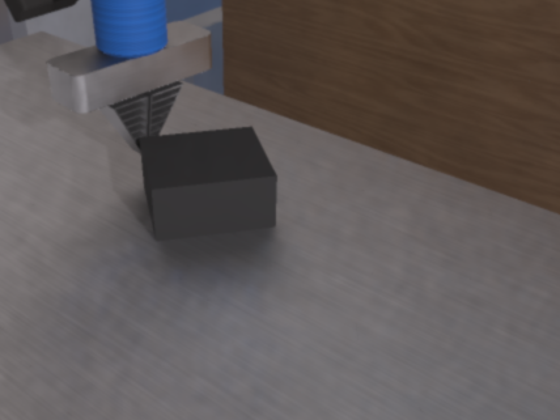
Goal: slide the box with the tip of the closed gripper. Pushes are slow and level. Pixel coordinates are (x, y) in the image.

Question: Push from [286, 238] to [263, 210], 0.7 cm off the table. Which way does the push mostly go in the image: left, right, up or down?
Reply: up

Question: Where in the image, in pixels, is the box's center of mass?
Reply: [206, 181]

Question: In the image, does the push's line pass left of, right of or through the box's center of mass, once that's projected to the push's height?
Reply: Right of it

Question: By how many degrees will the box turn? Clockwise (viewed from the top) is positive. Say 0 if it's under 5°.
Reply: -18
